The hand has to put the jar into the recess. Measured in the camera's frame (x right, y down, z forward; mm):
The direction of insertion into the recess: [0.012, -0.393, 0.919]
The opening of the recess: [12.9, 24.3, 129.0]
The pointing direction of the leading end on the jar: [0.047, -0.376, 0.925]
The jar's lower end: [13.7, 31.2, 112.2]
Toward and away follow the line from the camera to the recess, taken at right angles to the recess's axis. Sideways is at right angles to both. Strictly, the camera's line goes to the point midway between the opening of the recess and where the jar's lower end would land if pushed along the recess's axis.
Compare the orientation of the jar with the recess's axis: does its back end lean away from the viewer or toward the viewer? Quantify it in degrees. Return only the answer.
Toward, 1.4°
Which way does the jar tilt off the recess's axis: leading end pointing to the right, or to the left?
Right
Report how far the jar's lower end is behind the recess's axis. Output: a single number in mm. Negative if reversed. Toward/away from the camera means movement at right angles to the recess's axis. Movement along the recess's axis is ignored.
-0.1
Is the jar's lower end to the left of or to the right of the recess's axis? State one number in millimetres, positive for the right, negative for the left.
1.0
